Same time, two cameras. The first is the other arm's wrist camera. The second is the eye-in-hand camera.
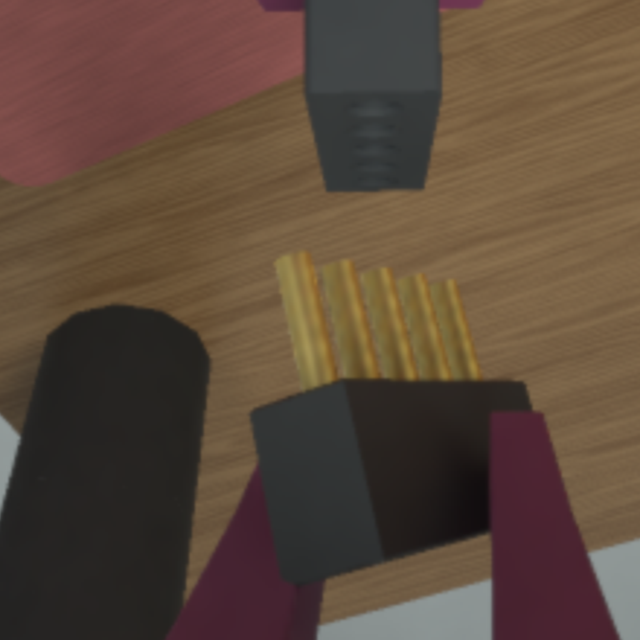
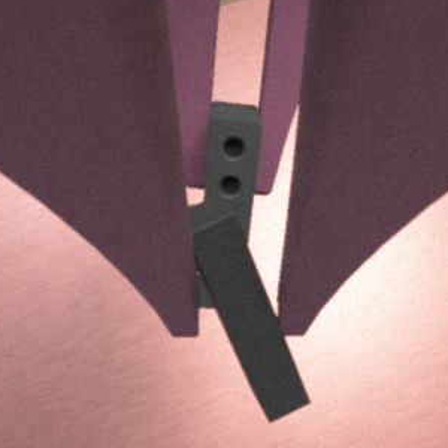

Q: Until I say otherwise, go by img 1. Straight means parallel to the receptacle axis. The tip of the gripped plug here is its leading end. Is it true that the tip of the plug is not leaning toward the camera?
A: Yes

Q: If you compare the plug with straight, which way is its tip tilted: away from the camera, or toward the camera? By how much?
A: Away from the camera, 6 degrees

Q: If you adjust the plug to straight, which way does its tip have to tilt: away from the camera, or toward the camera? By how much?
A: Toward the camera, 6 degrees

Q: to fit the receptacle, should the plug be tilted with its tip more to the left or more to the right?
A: right

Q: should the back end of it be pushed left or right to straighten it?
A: left

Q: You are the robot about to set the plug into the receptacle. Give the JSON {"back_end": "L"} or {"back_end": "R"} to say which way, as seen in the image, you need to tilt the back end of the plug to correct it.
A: {"back_end": "L"}

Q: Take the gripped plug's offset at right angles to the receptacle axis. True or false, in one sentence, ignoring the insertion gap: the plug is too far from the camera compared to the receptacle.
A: True, it is too far from the camera.

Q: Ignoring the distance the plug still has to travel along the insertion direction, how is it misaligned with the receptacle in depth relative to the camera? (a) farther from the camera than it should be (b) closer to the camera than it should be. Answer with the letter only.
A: a

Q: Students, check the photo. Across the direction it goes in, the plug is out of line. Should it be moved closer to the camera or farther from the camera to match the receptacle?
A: Closer
